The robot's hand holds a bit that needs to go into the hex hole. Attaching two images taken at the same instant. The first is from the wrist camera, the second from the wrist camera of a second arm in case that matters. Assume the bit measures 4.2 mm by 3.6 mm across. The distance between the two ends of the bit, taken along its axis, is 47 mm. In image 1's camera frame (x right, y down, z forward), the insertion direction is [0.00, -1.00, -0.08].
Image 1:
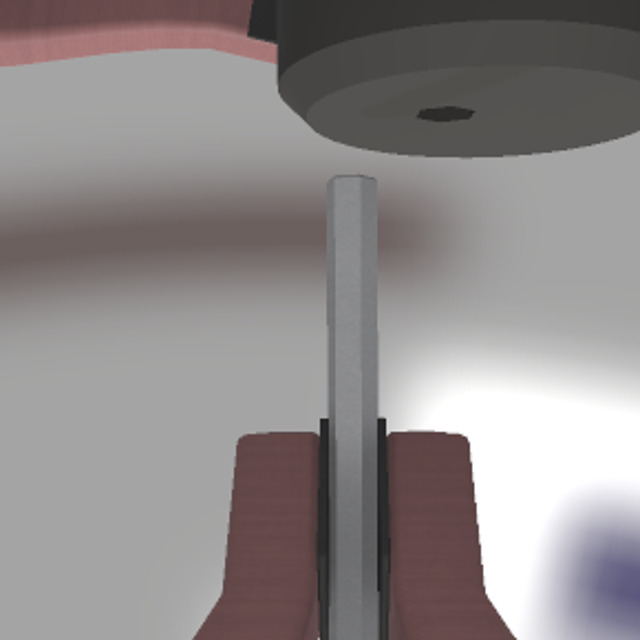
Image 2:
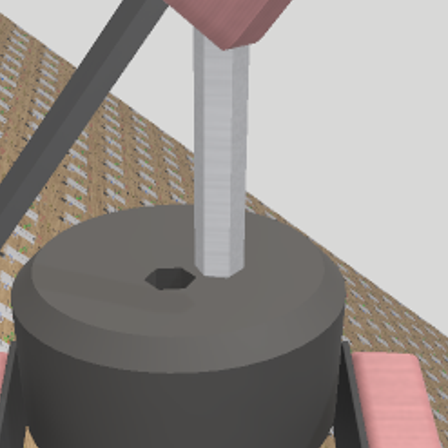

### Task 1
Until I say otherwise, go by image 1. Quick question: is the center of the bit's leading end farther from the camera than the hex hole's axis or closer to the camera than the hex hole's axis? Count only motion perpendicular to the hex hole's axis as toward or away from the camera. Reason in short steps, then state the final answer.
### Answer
Image 1: tip at (351, 178), hex hole at (445, 114)
Image 2: tip at (219, 269), hex hole at (170, 278)
Let g be the gap along the axis, d the offset away from image 1's camera, and s the offset to the right in image 1
s ≈ -7.4 mm
In image 1 it looks 4.7 mm out along the axis: 0.97 g + 0.24 d + 0.01 s = 4.7
In image 2 it looks 4.2 mm across the axis (right is positive): 0.98 d - 0.21 s = 4.2
Solving: g = 4.3 mm, d = 2.7 mm
Answer: farther

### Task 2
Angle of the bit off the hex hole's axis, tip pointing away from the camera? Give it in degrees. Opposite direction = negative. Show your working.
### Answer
Tip at (351, 178)
30 mm back along its center line: (353, 552)
If it were straight, that would be at (353, 552)
The difference has a component of 0.0 px farther from the camera
At about 1.45 px/mm, that's 0.0 / 1.45 = 0.0 mm
Its back end leans asin(0.0 / 30) = 0° that way
Answer: 0

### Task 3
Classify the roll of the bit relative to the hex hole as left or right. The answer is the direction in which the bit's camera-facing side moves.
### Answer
right
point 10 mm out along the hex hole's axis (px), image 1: (445, 246)
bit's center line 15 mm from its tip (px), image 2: (220, 91)
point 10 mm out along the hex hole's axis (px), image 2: (167, 175)
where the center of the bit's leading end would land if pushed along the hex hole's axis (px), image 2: (218, 312)
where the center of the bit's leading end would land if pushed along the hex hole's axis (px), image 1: (351, 124)
